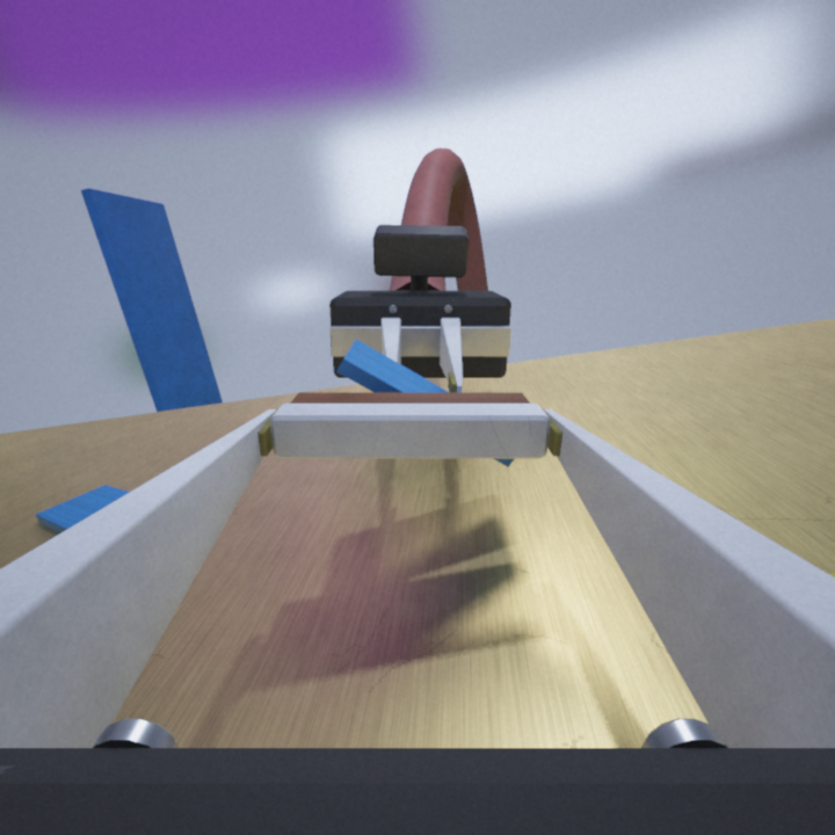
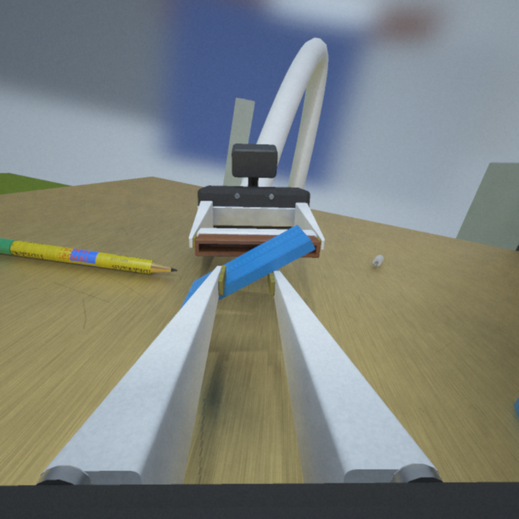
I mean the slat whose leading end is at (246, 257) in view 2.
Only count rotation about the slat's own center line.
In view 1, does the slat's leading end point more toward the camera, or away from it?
Toward
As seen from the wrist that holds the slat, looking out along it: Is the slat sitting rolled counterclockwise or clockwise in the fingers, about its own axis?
Counterclockwise
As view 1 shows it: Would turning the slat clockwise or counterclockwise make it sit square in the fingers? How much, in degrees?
Counterclockwise, 31°
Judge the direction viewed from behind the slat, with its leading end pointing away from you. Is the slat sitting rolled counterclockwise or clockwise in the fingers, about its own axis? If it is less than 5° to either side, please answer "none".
Counterclockwise
